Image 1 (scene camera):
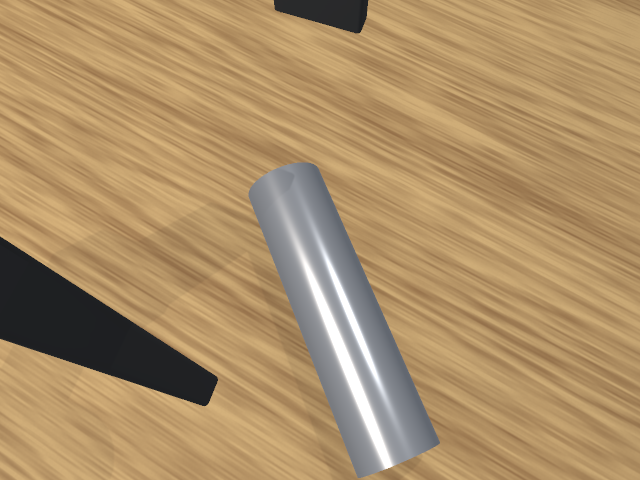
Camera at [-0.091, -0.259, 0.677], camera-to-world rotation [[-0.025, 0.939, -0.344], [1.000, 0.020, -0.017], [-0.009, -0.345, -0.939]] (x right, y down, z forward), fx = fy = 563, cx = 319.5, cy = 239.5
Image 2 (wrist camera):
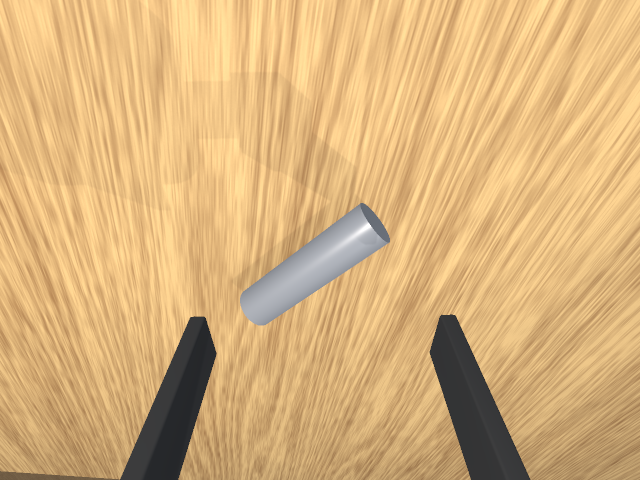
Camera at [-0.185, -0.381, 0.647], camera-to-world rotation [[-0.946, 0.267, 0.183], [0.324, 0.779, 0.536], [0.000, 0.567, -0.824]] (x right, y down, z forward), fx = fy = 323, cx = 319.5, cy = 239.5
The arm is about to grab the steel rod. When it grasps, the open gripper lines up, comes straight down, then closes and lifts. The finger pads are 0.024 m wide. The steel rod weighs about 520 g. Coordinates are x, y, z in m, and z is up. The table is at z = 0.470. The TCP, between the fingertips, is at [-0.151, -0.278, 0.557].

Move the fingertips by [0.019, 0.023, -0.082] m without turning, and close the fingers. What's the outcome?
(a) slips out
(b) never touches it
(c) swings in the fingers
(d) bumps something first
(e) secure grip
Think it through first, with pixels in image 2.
Open fingertips: [237, 263] and [374, 261]
Their height above the table: 0.005 m
Way in: clear.
The fingers overlap it by 0.023 m from their tips.
Width at the pads: 0.062 m
Once gripped, the pads press on it head-on.
Weight: about 520 g
Center of mass: [310, 268], 0.002 m horizontally from the middle of where it's gripped
The pads can hold that.
Answer: e
